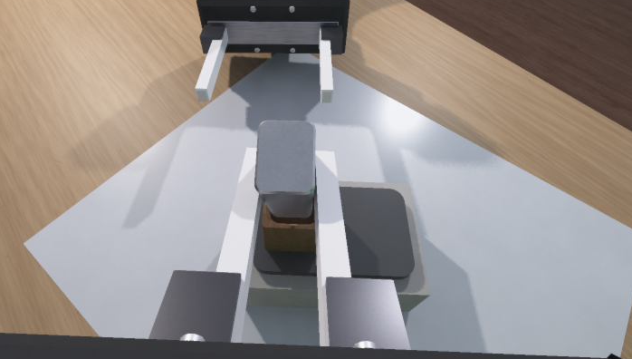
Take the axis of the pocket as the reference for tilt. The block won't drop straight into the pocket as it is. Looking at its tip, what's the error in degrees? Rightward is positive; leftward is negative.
+2°
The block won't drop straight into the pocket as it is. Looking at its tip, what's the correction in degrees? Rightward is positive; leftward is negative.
-2°
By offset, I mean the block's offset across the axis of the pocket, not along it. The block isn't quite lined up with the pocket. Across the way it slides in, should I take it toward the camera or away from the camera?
away
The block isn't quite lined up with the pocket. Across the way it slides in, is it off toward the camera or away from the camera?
toward
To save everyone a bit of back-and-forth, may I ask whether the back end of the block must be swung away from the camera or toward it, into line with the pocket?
Away
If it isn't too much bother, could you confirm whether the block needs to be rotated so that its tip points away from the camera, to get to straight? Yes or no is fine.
No
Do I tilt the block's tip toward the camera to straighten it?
Yes.
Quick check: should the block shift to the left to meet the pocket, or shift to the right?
It should shift to the right.
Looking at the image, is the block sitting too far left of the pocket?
Yes
